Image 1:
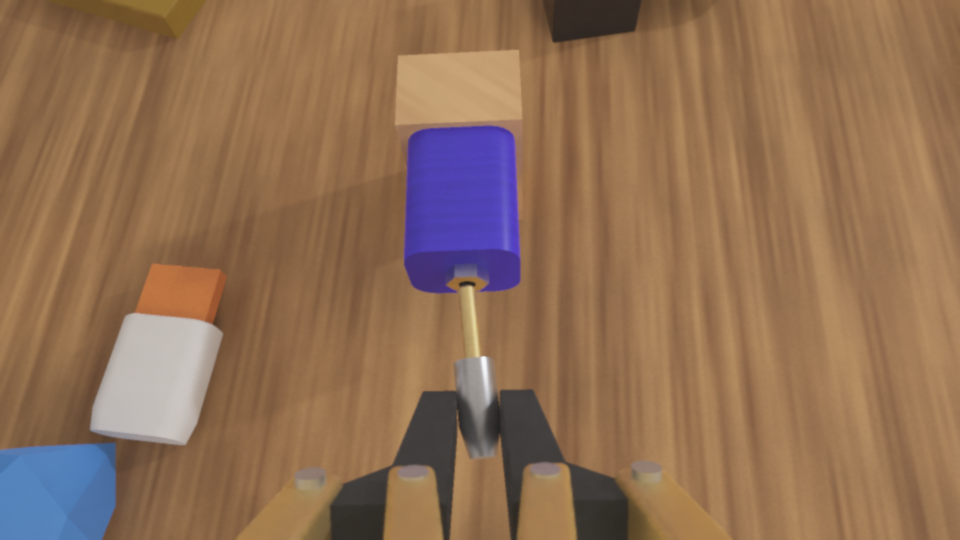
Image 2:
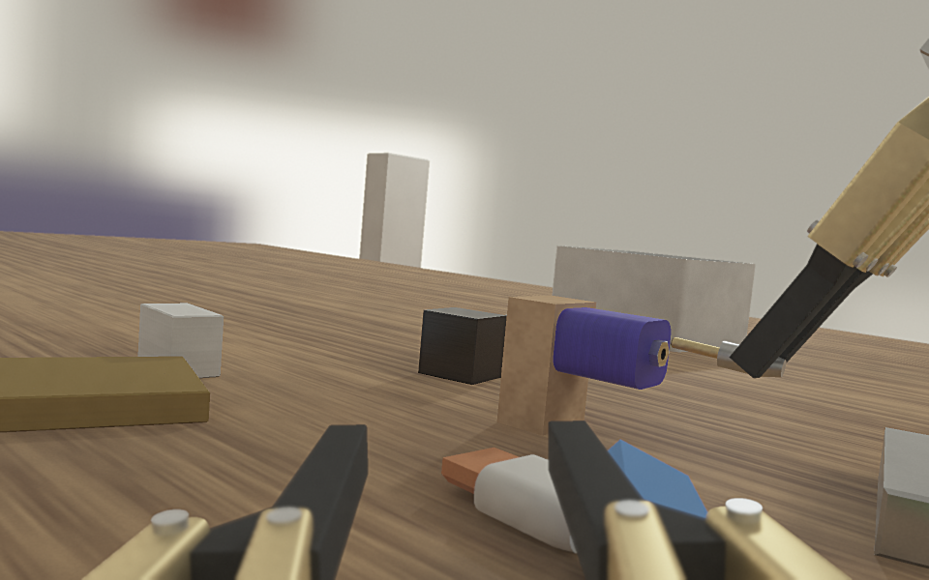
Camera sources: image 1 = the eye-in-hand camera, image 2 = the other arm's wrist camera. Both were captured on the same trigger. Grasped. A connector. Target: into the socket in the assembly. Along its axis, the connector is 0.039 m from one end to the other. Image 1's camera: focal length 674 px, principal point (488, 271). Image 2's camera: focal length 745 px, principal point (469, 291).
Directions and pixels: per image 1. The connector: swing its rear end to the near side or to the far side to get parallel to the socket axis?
Near side
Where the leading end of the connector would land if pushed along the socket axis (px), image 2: (664, 340)
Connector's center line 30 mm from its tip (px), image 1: (479, 415)
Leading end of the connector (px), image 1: (466, 287)
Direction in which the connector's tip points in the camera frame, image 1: [-0.11, -0.93, 0.35]

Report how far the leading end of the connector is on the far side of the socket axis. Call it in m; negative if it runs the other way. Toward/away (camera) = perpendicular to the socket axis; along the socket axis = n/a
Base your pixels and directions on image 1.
-0.0050

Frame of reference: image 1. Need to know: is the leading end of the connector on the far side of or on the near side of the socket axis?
Near side
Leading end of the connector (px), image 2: (672, 342)
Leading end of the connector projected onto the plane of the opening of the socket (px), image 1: (466, 276)
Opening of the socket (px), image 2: (663, 354)
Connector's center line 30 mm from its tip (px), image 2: (756, 362)

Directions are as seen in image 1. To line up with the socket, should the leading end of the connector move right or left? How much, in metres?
Right, 0.0002 m

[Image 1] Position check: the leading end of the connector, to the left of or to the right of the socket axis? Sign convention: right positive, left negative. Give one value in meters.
-0.0002
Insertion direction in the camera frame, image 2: [-0.78, -0.12, 0.62]
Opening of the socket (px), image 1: (467, 284)
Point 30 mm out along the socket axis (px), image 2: (745, 369)
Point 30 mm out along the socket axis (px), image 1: (468, 406)
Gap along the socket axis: 0.0028 m

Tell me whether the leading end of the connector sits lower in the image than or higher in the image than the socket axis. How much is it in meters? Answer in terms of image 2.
Higher, 0.0049 m

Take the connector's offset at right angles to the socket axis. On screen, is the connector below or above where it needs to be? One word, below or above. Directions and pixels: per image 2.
above
